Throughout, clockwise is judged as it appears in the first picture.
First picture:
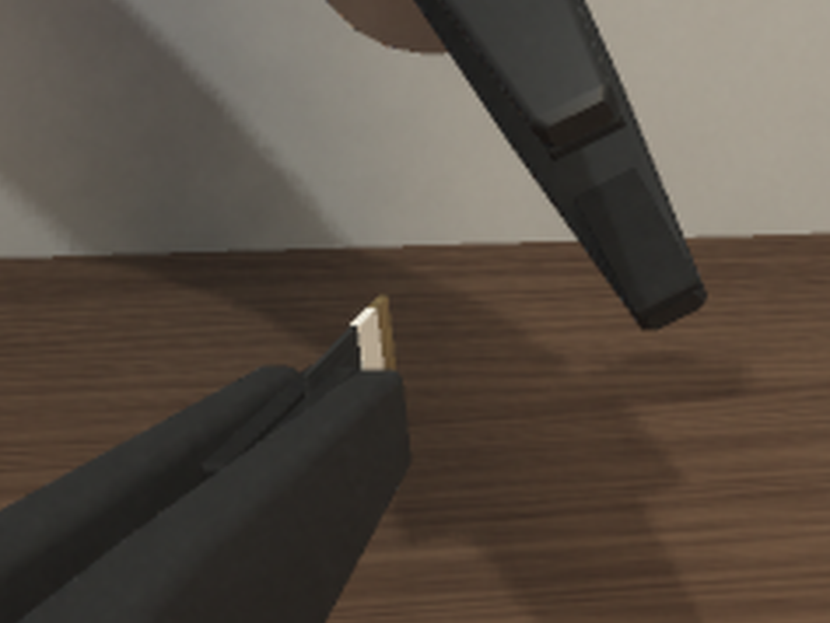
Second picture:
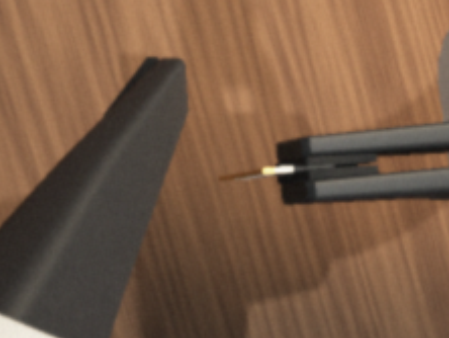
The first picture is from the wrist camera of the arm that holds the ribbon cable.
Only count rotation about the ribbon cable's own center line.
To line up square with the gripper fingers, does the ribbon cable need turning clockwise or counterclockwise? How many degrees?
0 degrees
